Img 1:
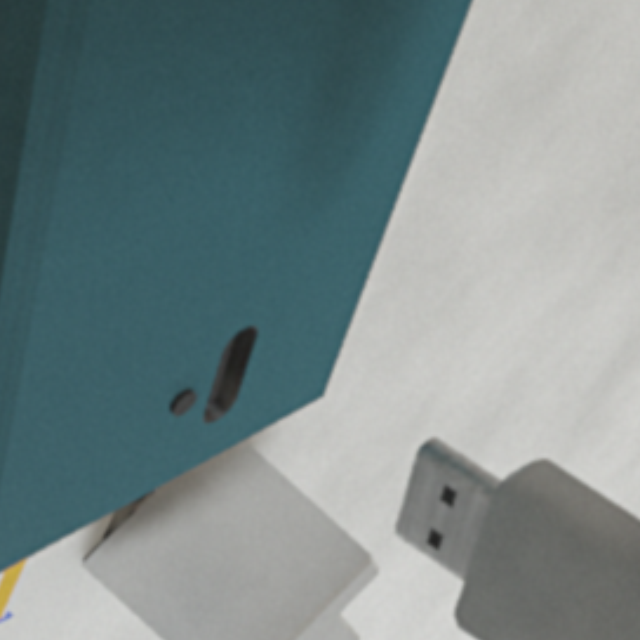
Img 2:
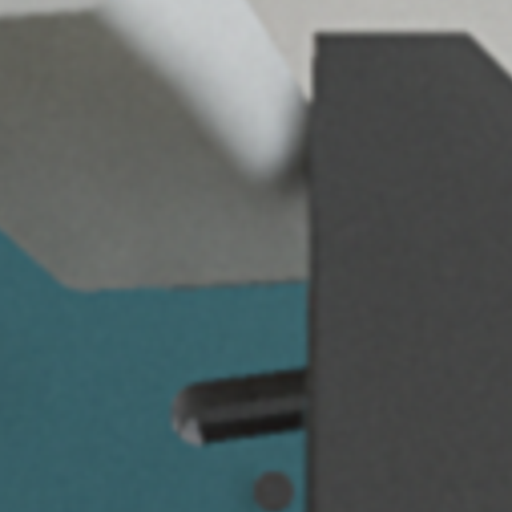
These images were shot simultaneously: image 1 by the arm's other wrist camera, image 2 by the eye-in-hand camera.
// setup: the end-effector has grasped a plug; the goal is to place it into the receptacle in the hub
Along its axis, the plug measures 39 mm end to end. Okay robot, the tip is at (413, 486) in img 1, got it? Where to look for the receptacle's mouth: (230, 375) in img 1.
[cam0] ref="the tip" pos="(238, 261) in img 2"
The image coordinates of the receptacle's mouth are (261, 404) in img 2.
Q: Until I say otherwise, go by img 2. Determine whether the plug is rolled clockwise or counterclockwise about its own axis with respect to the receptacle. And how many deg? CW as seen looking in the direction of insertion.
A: clockwise, 8°
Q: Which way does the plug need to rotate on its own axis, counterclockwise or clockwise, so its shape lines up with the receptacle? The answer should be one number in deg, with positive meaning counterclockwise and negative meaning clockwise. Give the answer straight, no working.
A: 8
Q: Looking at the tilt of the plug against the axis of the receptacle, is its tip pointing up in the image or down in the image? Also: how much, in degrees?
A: 0°
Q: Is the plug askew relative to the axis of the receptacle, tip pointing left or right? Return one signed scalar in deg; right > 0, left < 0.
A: 11
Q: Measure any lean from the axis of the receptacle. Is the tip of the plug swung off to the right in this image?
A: Yes.
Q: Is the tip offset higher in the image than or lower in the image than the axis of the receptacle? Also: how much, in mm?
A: higher, 4 mm
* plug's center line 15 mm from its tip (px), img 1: (592, 604)
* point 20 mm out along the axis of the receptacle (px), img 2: (245, 300)
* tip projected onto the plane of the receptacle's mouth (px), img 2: (249, 334)
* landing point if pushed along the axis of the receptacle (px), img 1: (268, 355)
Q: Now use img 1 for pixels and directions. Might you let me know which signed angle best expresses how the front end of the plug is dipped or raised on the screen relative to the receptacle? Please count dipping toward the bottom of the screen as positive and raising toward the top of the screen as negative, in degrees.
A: +8°
